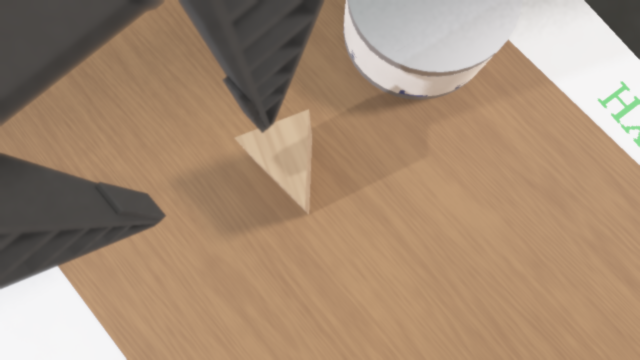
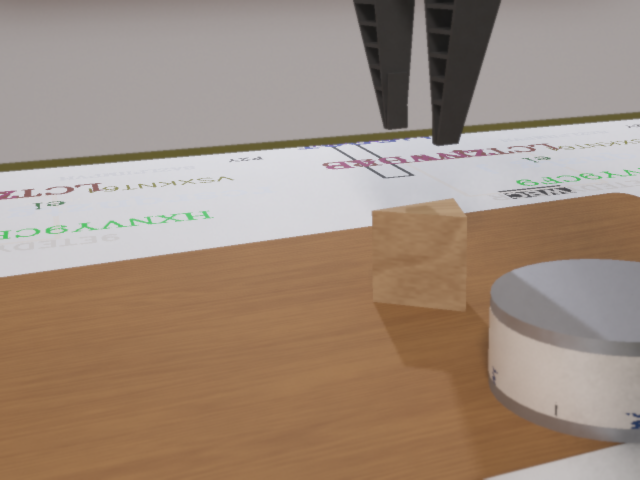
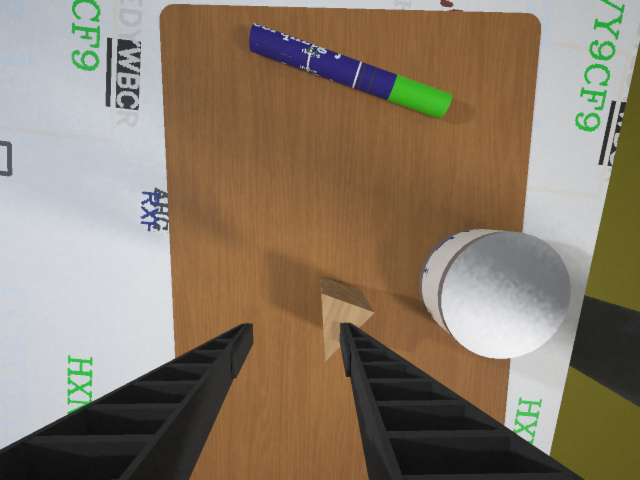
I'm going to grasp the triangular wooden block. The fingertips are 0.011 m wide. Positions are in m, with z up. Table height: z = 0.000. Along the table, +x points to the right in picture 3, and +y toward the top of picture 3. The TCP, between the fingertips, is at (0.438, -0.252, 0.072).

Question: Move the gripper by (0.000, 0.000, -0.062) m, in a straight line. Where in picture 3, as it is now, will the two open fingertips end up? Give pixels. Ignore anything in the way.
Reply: (274, 294) and (332, 293)

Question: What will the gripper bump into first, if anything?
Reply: The triangular wooden block

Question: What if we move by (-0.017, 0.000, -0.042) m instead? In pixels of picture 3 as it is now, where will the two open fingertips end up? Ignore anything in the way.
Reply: (243, 303) and (308, 303)

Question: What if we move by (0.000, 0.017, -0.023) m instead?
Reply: (262, 286) and (336, 285)
